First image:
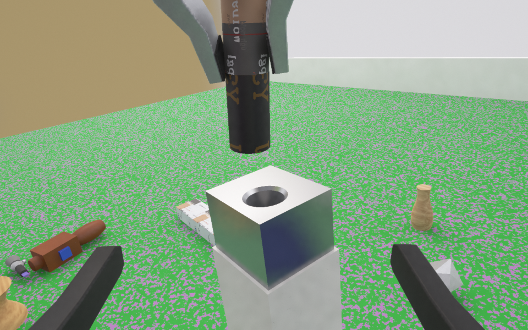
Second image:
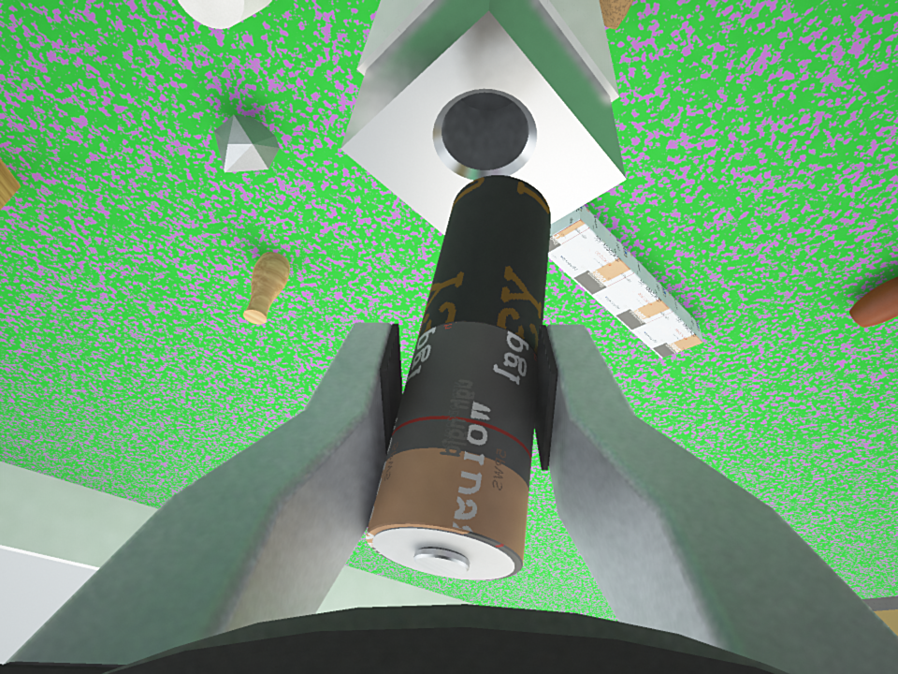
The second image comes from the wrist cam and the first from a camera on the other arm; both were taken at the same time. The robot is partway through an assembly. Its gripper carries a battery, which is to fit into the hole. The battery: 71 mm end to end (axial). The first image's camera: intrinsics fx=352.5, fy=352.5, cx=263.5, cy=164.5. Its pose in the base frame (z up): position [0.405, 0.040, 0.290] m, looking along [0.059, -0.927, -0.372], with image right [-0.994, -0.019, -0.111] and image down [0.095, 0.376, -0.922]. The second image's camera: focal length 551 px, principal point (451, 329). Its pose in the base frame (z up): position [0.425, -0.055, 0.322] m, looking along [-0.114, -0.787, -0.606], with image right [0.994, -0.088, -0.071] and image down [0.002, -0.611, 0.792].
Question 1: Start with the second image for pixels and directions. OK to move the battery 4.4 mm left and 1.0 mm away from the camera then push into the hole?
Not yet. Swing the battery's tail end 5° right, pivoting on its tip. Then make that move, and push it straight in.
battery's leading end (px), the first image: (250, 146)
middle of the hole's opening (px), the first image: (264, 195)
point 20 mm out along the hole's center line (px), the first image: (260, 162)
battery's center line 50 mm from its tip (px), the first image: (246, 45)
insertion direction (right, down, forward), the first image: [0.11, 0.92, 0.37]
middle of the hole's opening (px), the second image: (484, 138)
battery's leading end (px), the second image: (500, 216)
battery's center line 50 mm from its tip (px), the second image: (465, 423)
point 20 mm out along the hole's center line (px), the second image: (481, 190)
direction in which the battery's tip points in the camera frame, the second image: [0.17, -0.77, 0.62]
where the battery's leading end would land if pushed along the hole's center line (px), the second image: (503, 135)
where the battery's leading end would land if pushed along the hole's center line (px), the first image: (256, 197)
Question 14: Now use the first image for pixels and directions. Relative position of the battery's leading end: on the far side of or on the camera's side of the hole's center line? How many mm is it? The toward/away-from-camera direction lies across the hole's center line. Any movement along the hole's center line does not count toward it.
camera's side, 0.3 mm
